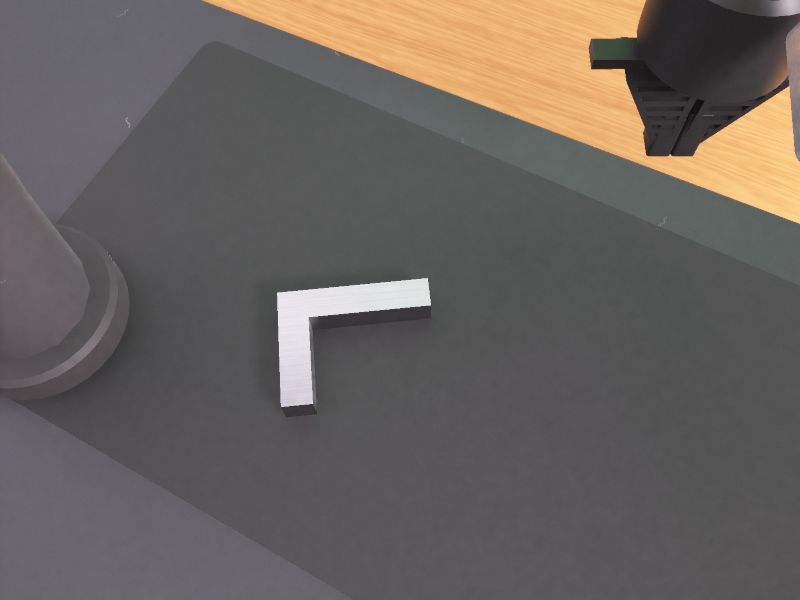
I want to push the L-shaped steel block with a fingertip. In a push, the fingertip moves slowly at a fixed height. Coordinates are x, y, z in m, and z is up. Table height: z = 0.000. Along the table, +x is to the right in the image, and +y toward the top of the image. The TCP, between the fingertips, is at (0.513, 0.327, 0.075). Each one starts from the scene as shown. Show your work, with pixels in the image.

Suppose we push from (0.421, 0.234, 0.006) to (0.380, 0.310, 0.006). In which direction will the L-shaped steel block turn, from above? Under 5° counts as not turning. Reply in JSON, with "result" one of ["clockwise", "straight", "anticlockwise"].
Center of mass: (333, 328)
Path: (460, 395) to (376, 255)
Looking along the push, its line passes 0.038 m right of the center of mass.
Pushing on the right turns it counterclockwise.
Answer: {"result": "anticlockwise"}

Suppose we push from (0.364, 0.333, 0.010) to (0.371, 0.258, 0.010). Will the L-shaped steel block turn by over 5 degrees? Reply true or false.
Center of mass: (333, 328)
Path: (347, 214) to (357, 347)
Looking along the push, its line passes 0.011 m left of the center of mass.
Pushing on the left turns it clockwise.
Answer: true

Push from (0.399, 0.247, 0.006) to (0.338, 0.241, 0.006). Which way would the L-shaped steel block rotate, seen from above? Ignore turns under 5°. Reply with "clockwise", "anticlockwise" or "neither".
Center of mass: (333, 328)
Path: (415, 371) to (289, 383)
Looking along the push, its line passes 0.026 m left of the center of mass.
Pushing on the left turns it clockwise.
Answer: clockwise
